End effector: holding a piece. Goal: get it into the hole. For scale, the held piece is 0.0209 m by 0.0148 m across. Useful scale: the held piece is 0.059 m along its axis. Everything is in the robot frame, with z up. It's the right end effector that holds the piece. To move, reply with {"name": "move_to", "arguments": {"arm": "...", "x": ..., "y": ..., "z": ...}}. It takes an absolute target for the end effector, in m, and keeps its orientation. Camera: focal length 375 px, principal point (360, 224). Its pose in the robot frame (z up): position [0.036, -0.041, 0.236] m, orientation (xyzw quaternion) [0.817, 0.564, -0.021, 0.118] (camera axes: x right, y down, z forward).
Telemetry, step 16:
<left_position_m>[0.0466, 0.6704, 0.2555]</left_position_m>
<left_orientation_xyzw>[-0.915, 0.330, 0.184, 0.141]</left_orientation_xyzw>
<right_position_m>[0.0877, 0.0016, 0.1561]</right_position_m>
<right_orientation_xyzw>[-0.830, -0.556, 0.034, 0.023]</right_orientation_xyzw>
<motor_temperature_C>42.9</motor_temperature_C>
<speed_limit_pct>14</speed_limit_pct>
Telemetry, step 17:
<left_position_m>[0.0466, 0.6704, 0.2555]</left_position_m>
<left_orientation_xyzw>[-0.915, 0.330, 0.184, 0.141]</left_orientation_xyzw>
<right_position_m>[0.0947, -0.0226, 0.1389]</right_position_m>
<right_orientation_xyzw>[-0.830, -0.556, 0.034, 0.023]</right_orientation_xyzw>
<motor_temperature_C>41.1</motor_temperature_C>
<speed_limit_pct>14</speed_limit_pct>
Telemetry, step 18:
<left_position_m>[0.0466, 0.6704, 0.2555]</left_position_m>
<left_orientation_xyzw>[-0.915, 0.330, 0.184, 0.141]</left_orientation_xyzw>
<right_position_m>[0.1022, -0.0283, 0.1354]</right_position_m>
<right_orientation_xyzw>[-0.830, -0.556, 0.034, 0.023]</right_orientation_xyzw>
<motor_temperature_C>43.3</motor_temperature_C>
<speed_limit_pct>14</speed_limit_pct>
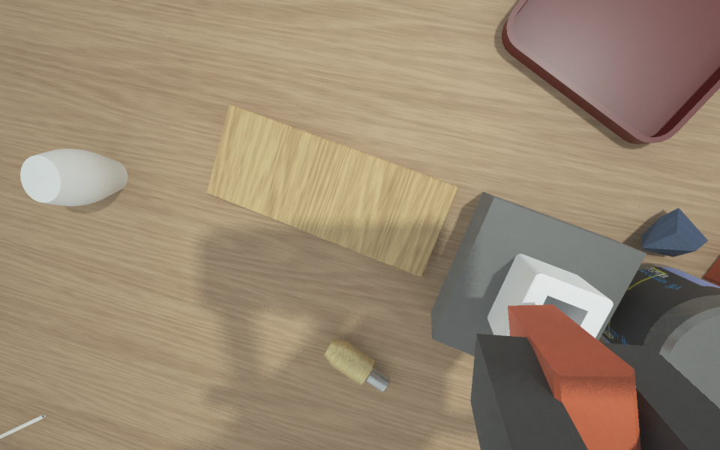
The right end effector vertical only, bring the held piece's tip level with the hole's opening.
{"name": "move_to", "arguments": {"arm": "right", "x": 0.1022, "y": -0.0283, "z": 0.1256}}
